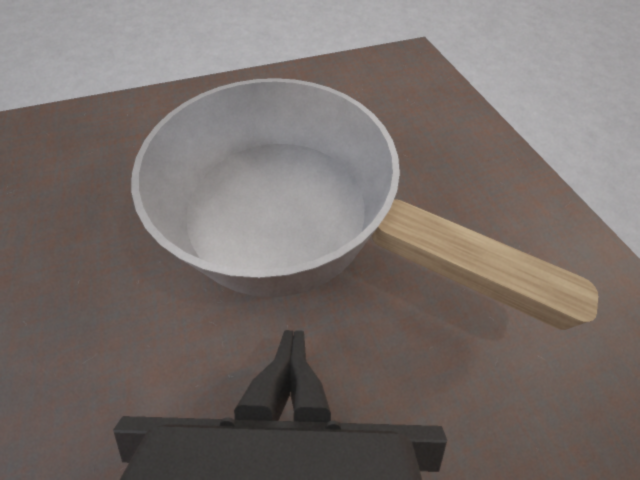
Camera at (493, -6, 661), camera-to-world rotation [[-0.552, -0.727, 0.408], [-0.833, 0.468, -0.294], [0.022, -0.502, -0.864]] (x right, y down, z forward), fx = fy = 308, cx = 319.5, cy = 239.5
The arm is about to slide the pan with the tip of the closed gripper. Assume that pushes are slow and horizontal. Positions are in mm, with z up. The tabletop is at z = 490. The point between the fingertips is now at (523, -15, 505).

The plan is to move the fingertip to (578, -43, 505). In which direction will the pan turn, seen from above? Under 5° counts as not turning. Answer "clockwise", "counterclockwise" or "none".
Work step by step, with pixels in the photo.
The push goes from (293, 348) to (286, 238).
In the photo, it goes mostly up.
The center of mass is at (283, 197).
The push's line passes through the center of mass.
Pushing up, through the center of mass, slides it with almost no turn.
Answer: none
